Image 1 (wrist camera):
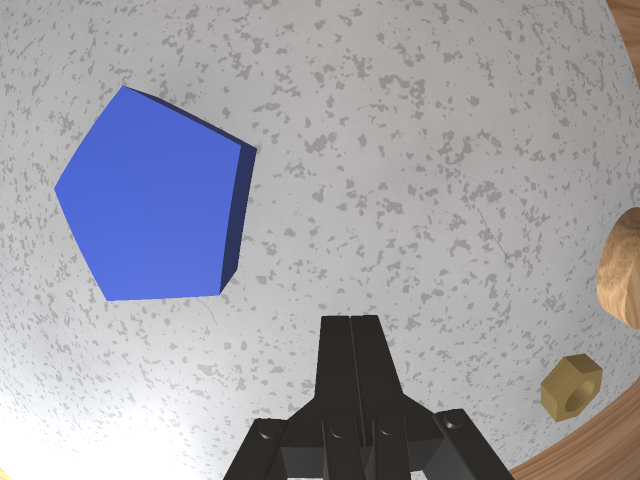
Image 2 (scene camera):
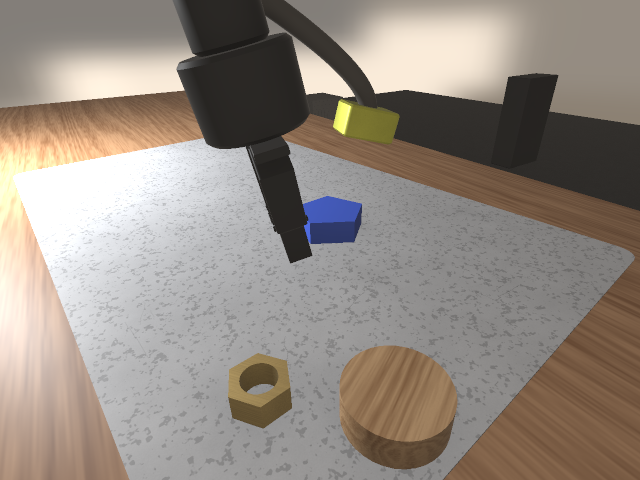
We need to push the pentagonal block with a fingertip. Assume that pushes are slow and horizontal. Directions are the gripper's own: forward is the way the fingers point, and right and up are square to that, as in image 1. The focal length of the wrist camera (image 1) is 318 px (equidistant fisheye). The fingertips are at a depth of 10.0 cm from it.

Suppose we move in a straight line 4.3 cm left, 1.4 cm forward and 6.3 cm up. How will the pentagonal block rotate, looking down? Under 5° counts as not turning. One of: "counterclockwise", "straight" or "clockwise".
counterclockwise

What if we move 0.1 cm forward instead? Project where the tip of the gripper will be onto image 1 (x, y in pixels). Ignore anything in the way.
(348, 336)

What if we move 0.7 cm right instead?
(368, 337)
